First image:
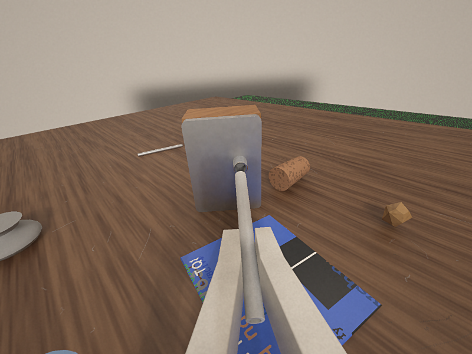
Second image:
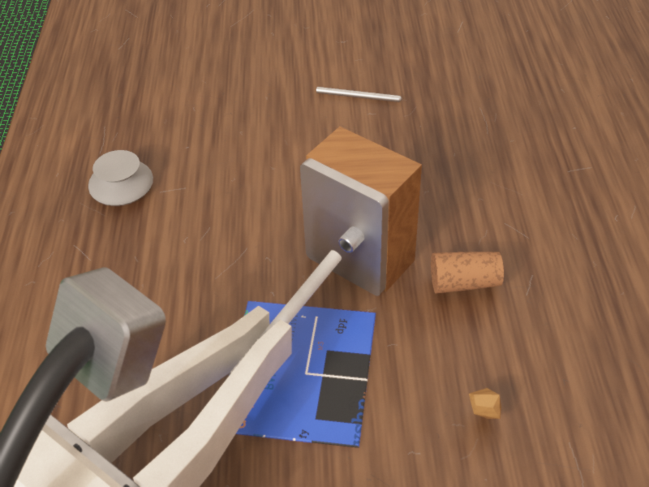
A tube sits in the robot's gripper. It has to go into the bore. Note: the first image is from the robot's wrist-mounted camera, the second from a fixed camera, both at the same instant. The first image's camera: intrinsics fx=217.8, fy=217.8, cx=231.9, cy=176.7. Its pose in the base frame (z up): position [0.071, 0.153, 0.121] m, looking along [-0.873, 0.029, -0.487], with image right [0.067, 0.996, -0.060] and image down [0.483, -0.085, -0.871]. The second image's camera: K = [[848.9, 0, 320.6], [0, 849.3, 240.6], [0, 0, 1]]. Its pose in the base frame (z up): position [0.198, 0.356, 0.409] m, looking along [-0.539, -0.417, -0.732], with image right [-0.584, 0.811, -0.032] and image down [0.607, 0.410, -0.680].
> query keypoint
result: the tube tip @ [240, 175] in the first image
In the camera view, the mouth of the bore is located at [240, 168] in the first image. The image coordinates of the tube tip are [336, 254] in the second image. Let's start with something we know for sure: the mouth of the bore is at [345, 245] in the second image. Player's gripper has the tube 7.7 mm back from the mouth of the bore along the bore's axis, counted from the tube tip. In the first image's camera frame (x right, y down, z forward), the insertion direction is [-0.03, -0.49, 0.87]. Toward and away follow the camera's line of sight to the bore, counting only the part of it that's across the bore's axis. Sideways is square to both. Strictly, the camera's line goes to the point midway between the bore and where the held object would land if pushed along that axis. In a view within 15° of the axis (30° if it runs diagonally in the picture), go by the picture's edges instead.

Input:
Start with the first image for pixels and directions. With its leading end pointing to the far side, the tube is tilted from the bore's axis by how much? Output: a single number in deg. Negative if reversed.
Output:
-11
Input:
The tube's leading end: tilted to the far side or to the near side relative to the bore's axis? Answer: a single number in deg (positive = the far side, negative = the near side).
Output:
-11
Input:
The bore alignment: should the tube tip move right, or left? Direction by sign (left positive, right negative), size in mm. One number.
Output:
-1.0
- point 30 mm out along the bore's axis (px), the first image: [243, 190]
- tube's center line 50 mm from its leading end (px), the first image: [246, 234]
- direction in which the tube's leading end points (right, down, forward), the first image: [-0.04, -0.65, 0.76]
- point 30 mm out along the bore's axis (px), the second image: [313, 277]
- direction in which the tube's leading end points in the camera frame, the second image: [0.60, -0.71, 0.37]
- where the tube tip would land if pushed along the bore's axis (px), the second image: [344, 246]
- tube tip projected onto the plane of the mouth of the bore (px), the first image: [239, 170]
